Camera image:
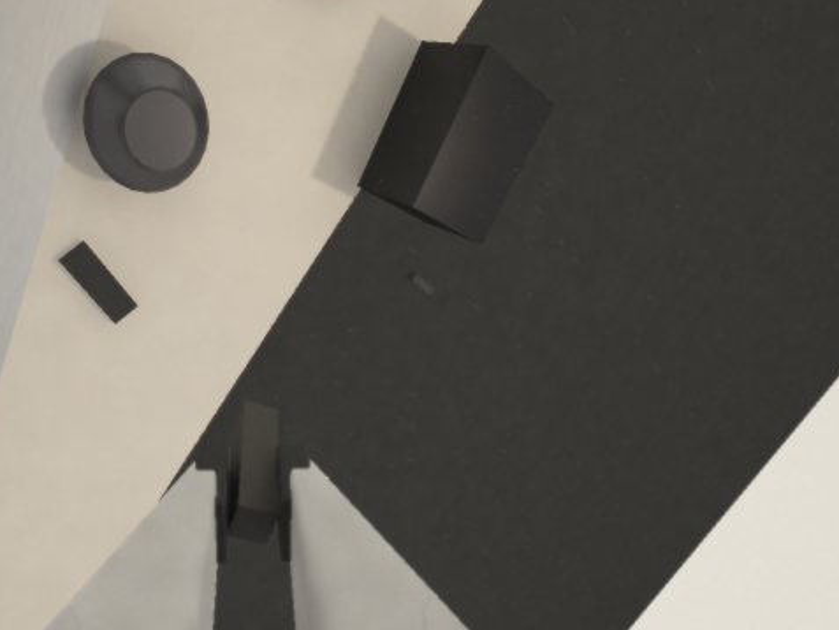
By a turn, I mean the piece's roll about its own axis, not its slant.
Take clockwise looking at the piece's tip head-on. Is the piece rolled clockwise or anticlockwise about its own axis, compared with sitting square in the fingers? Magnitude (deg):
Anticlockwise, 19°
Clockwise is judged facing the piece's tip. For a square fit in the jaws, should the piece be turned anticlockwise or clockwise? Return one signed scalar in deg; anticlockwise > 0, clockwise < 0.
-19
